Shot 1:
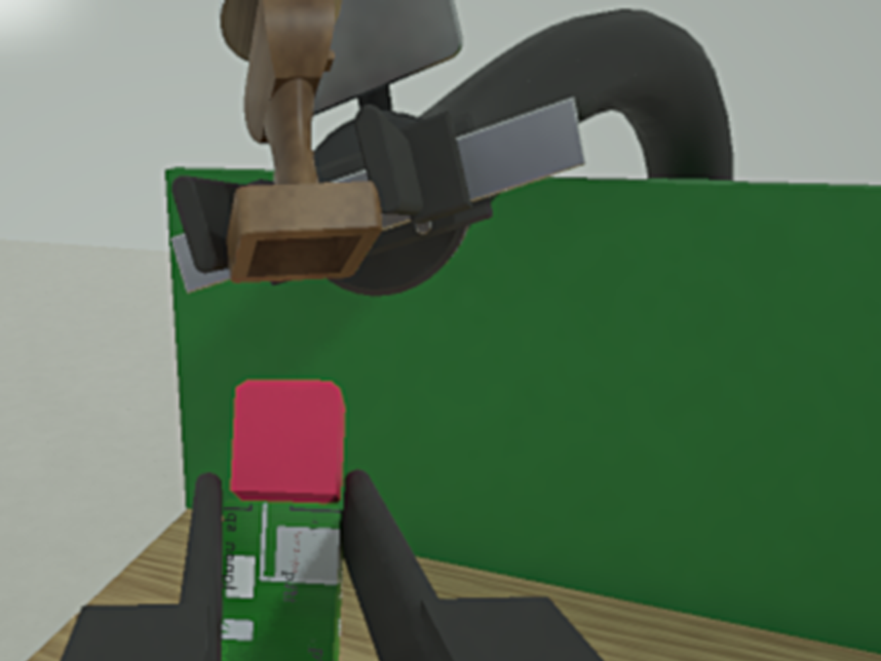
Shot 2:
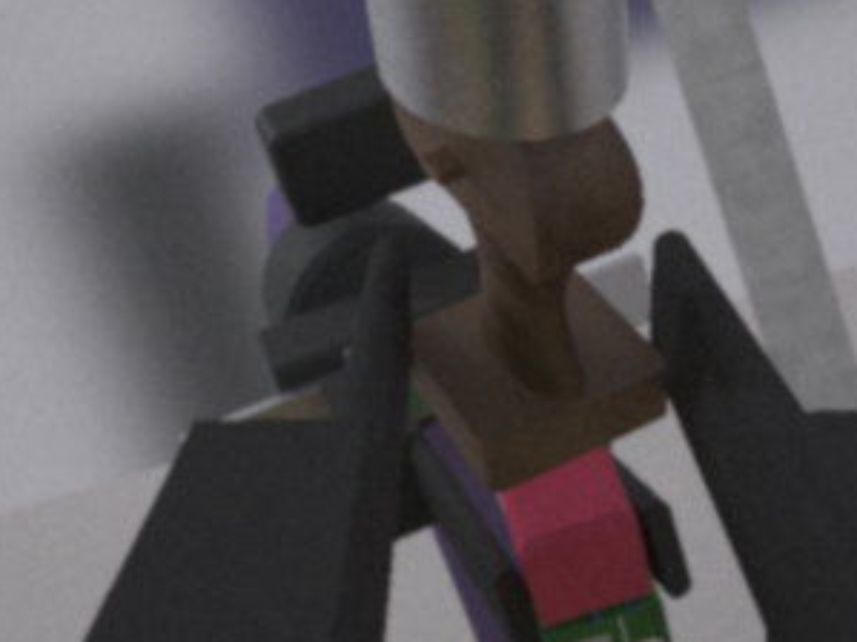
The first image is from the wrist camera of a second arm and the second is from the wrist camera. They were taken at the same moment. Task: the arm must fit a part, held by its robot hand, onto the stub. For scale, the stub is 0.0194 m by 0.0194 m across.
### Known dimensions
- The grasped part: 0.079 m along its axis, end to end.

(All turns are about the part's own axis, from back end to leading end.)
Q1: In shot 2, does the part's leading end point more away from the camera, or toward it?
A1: away

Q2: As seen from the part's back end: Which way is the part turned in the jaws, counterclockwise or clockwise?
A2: counterclockwise

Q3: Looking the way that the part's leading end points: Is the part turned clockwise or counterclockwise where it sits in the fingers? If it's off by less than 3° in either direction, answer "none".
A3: counterclockwise

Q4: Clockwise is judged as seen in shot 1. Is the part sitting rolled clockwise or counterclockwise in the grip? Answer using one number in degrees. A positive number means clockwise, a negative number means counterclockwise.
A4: 26
